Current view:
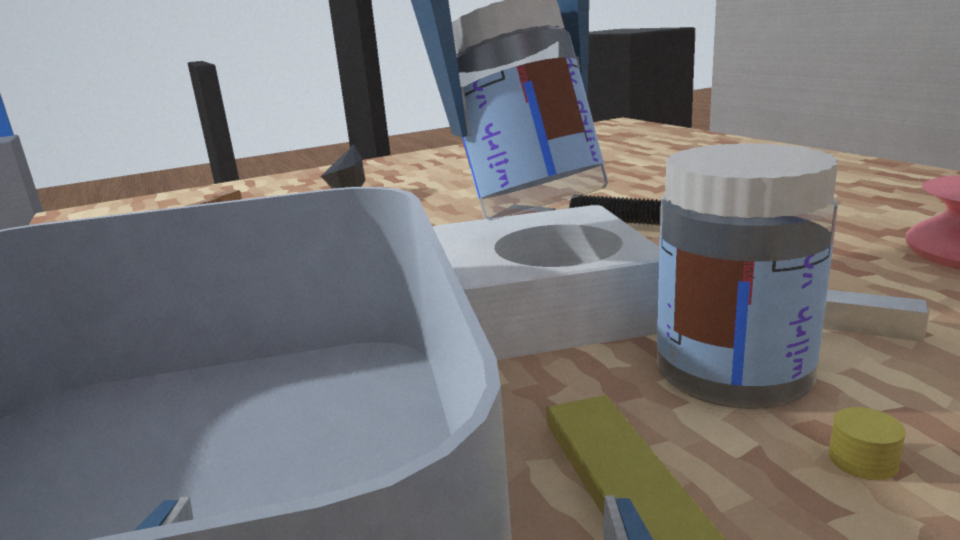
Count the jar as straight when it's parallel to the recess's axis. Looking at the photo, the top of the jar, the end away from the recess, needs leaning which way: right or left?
right
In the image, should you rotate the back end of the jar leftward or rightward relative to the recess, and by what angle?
Rightward, 13°
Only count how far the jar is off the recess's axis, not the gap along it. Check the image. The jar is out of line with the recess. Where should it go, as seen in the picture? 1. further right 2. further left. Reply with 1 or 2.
1
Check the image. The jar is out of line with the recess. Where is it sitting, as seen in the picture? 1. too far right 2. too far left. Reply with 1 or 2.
2
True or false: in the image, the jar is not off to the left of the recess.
False
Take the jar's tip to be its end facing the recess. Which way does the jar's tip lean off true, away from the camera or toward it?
Toward
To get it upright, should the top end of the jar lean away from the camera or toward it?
toward
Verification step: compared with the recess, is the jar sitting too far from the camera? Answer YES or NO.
NO
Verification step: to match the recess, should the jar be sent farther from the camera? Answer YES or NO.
YES
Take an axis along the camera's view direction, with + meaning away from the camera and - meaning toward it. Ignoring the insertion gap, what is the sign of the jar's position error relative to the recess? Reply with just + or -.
-
